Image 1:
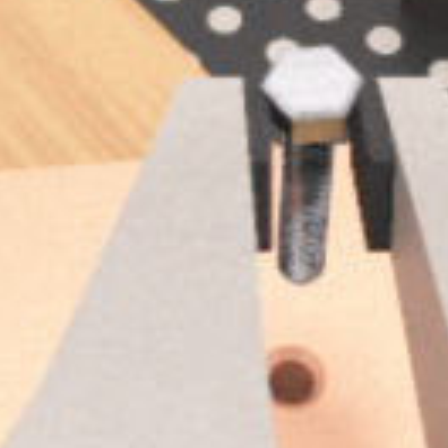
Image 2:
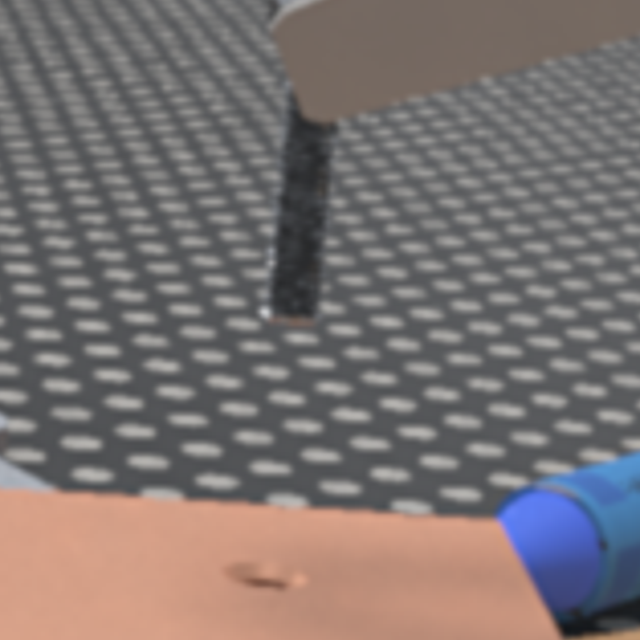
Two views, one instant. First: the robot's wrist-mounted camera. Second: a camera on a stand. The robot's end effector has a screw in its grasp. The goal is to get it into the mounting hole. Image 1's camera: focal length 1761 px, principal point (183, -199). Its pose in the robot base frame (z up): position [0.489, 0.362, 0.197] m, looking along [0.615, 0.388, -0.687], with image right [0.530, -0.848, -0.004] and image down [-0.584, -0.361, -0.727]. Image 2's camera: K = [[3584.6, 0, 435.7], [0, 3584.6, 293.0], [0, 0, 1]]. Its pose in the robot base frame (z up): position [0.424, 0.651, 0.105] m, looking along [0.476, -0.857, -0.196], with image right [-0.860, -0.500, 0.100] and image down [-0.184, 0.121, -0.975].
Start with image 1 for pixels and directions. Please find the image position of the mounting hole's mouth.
(291, 376)
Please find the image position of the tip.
(300, 265)
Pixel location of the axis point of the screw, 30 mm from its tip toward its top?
(312, 79)
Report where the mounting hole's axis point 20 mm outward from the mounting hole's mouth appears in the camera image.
(298, 276)
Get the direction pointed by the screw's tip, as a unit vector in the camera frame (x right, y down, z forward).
[0.01, 0.72, 0.69]
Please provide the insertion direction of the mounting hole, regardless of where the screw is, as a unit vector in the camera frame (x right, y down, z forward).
[0.00, 0.73, 0.69]
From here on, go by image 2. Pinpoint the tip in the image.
(290, 317)
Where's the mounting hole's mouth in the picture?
(266, 574)
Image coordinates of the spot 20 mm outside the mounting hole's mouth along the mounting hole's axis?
(288, 342)
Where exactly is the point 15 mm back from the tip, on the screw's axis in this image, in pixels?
(308, 139)
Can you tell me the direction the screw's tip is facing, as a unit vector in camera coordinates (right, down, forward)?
[-0.10, 0.97, 0.20]
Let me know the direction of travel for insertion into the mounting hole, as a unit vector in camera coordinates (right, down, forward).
[-0.10, 0.98, 0.20]
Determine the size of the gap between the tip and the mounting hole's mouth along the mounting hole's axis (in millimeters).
22.1 mm
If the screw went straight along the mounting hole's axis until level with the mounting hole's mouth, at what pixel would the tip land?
(266, 574)
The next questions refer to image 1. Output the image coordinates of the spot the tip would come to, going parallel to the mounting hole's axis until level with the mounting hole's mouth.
(291, 376)
